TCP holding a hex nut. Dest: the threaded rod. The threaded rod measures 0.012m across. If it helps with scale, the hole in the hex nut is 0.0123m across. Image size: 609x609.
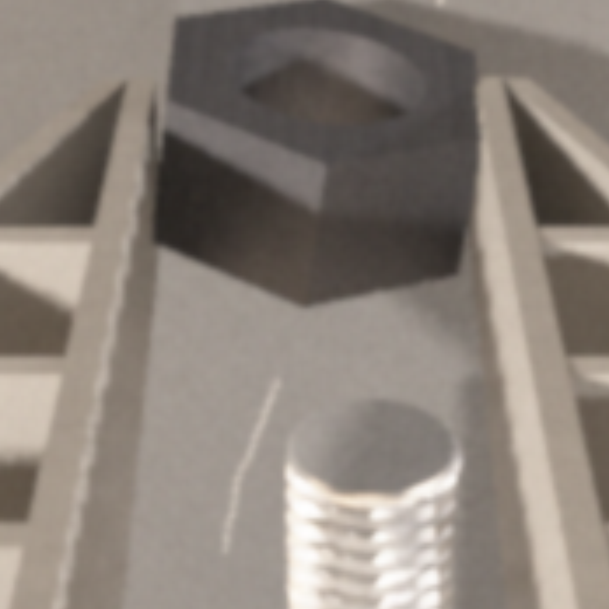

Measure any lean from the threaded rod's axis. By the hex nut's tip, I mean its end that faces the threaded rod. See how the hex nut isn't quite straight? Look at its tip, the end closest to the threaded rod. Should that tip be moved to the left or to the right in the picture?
Right
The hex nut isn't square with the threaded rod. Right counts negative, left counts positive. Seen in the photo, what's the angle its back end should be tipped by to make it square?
7.4°
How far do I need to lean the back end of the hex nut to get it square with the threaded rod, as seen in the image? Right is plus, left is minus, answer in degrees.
-7.4°
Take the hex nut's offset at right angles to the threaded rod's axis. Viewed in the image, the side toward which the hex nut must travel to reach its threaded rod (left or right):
Right
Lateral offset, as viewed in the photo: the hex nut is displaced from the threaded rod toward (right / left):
Left
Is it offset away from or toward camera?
Away
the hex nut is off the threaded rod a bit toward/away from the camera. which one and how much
away, 1.0 mm
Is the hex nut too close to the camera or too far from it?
Too far
